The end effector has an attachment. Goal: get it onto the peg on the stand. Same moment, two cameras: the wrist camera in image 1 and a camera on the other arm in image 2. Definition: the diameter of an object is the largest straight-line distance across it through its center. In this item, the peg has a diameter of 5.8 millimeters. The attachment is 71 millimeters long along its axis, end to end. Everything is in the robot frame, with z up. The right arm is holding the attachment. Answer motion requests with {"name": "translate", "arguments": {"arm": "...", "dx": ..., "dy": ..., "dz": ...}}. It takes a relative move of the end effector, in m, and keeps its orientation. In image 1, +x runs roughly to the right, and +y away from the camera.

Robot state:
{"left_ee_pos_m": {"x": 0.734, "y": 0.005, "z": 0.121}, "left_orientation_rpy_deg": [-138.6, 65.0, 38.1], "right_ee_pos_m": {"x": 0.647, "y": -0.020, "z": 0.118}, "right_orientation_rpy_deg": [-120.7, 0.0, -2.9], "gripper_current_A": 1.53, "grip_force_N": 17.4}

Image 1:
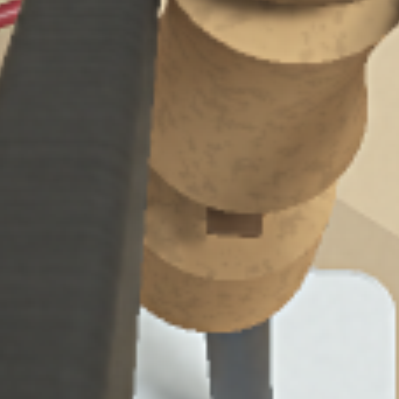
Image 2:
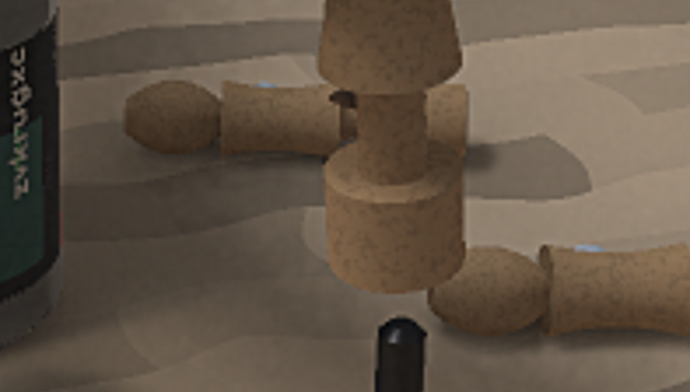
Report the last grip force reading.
17.4 N
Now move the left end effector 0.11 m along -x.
{"name": "translate", "arguments": {"arm": "left", "dx": -0.110, "dy": 0.000, "dz": 0.000}}
